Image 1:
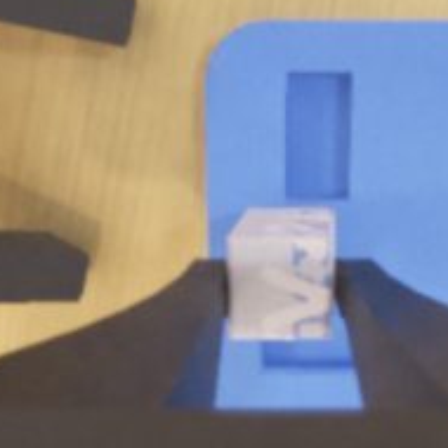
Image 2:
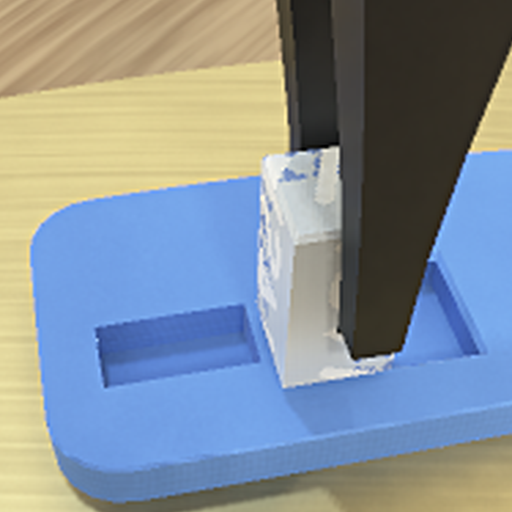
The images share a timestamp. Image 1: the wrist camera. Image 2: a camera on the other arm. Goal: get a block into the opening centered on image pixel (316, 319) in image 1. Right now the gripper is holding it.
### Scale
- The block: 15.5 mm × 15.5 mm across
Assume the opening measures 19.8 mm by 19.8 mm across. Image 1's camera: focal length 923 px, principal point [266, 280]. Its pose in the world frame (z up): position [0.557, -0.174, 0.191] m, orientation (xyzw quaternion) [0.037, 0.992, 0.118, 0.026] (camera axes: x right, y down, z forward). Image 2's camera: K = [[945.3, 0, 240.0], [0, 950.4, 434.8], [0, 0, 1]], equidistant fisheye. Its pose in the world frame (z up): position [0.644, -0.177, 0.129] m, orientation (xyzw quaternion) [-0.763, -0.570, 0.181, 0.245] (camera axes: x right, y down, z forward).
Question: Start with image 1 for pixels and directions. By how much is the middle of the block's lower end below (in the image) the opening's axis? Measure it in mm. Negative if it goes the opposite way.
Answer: -13.2
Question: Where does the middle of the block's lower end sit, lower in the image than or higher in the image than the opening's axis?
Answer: Higher
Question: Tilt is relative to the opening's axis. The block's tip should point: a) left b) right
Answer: a
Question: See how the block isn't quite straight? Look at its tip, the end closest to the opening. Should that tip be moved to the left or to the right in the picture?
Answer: Left
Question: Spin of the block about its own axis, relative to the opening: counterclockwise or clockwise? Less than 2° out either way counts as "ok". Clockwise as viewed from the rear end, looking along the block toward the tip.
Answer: ok
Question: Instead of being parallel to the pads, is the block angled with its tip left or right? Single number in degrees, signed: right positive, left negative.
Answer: 5
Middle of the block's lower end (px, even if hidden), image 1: [291, 251]
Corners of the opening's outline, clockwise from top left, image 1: [262, 266], [371, 267], [368, 370], [262, 369]
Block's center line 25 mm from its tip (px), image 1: [281, 284]
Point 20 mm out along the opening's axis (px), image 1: [317, 353]
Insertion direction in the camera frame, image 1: [0.04, -0.24, 0.97]
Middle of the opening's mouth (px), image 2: [397, 310]
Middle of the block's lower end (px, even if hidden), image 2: [321, 338]
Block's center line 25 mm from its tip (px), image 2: [338, 210]
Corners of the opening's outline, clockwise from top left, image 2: [317, 272], [436, 256], [481, 350], [353, 370]
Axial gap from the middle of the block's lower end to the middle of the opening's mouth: 1.6 mm
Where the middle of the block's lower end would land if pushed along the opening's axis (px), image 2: [321, 345]
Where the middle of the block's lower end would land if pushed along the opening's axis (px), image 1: [292, 249]
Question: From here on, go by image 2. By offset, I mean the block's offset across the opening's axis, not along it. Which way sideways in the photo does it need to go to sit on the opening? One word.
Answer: right
